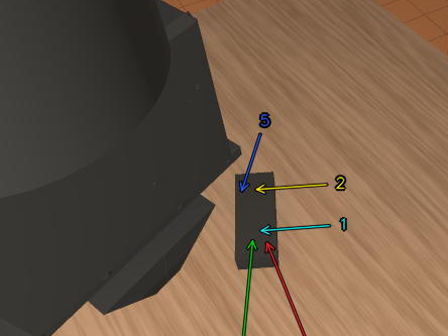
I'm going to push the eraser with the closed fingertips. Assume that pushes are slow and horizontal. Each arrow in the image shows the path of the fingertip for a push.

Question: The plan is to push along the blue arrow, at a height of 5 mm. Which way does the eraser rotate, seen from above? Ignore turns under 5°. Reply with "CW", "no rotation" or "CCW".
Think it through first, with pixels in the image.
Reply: The push goes from (260, 134) to (241, 190).
In the image, it goes mostly down.
The center of mass is at (256, 218).
The push's line passes left of the center of mass.
Pushing down, left of the center of mass, turns it counterclockwise.
Answer: CCW
